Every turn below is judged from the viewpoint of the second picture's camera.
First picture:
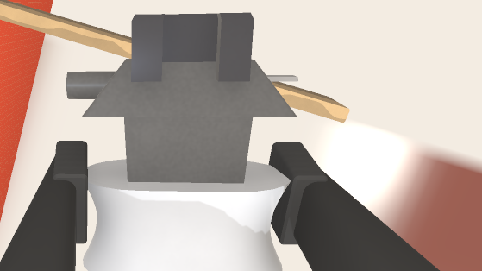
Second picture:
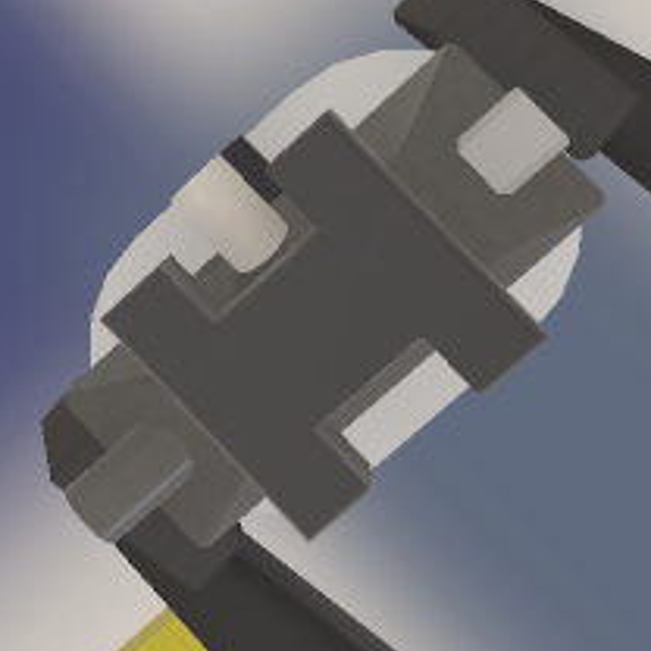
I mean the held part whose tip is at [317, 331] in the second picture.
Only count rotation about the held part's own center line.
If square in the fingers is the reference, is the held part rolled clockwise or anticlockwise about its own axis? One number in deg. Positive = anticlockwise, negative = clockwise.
-7
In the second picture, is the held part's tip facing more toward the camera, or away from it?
toward
